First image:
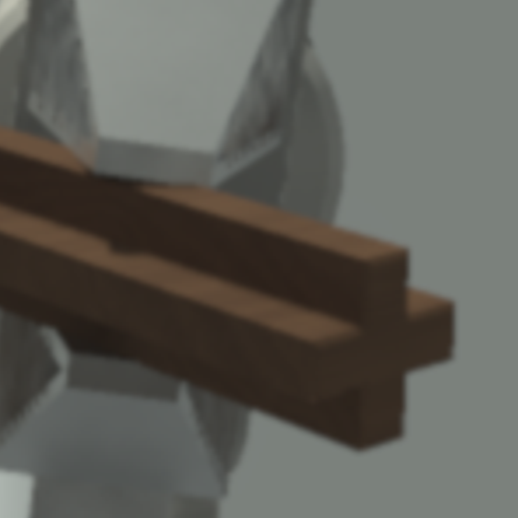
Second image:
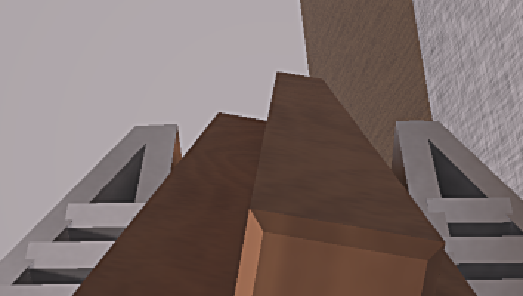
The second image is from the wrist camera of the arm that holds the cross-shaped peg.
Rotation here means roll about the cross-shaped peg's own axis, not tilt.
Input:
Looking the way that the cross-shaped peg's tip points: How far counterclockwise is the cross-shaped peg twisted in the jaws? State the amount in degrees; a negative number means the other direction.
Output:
-11
